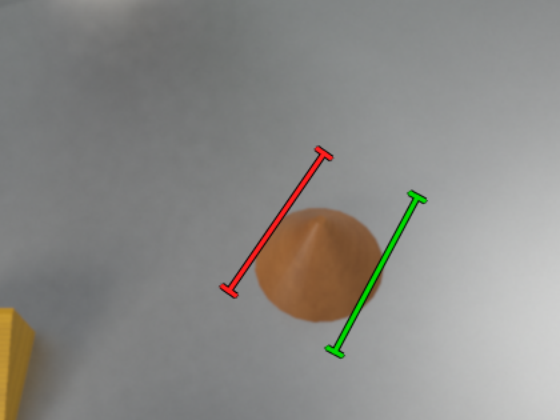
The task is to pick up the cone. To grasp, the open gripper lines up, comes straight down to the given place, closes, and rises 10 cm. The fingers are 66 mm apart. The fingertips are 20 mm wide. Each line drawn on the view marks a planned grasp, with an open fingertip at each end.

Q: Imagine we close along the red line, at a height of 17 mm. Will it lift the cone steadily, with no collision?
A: No.
